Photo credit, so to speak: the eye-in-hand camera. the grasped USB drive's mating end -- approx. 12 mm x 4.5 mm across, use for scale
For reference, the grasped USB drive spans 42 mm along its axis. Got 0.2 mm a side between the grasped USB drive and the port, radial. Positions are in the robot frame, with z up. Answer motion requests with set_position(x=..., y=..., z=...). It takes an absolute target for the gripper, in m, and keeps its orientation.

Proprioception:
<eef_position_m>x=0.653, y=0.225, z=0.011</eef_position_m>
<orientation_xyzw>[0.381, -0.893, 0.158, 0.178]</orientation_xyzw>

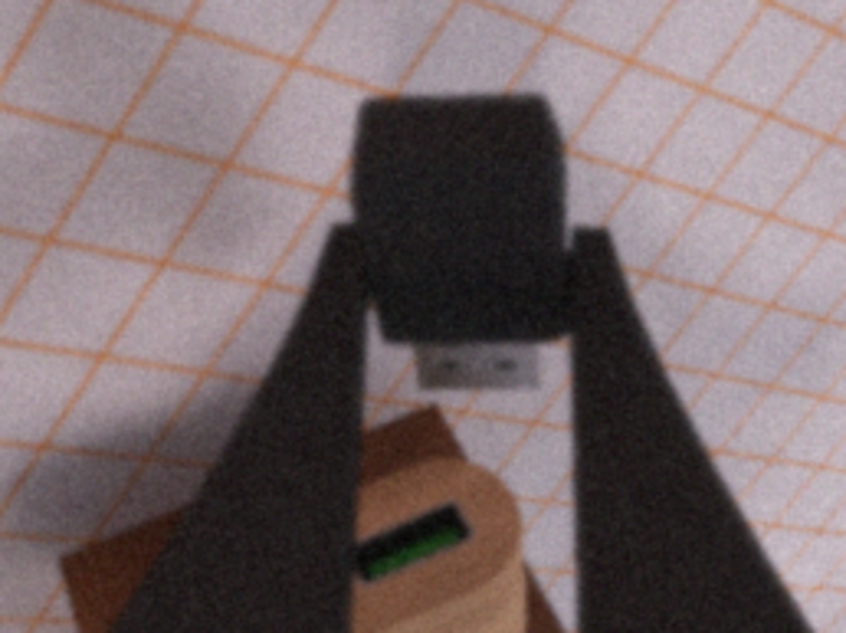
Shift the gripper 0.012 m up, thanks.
set_position(x=0.653, y=0.225, z=0.023)
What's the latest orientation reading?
[0.381, -0.893, 0.158, 0.178]
